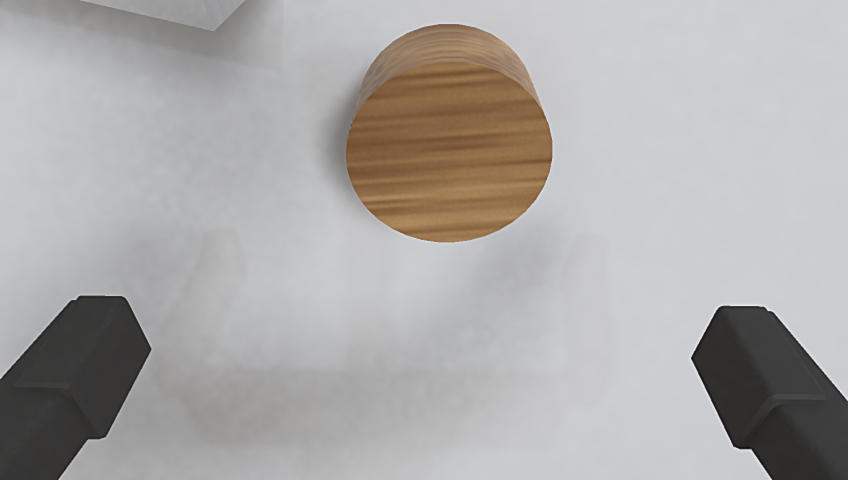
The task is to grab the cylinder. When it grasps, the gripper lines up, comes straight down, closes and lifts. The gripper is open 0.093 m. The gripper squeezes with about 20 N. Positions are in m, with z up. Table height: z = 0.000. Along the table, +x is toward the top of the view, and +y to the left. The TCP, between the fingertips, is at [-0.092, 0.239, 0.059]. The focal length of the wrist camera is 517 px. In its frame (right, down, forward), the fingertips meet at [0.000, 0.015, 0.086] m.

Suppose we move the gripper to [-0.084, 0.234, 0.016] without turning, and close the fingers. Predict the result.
It's held firmly, and lifts cleanly.

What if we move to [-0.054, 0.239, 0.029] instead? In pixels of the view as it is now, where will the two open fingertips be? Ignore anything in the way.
[140, 30] and [705, 39]

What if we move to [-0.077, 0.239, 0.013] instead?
[209, 116] and [638, 123]

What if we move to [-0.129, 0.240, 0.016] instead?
[249, 295] and [586, 300]
